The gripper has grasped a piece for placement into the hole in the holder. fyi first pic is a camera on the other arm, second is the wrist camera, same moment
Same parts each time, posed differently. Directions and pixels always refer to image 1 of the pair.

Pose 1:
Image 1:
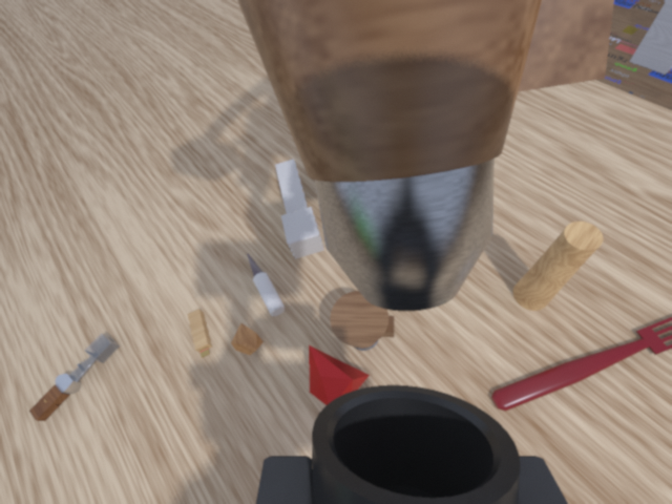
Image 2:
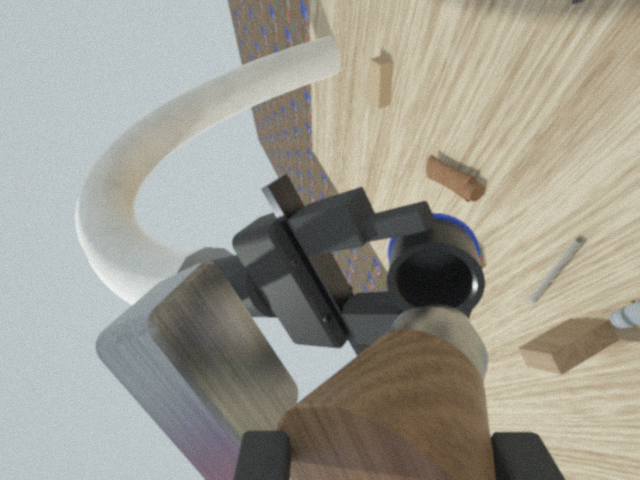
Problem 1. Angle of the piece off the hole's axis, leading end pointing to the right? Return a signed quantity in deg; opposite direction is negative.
5
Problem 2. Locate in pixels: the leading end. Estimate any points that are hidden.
(408,286)
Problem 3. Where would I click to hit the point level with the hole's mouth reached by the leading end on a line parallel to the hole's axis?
(405,424)

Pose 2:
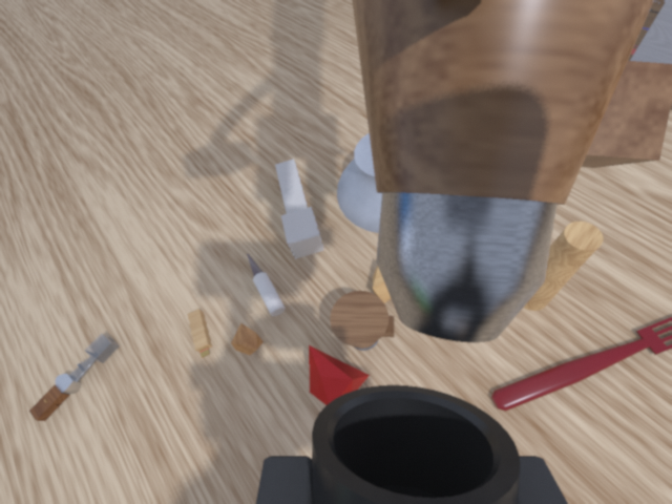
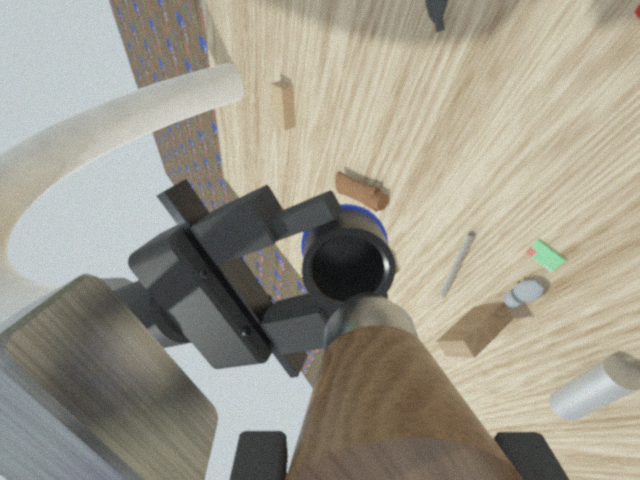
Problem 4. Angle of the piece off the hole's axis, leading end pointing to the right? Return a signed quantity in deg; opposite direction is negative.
-5
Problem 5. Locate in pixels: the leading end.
(447,323)
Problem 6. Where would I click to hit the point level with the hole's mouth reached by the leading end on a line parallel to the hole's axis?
(443,427)
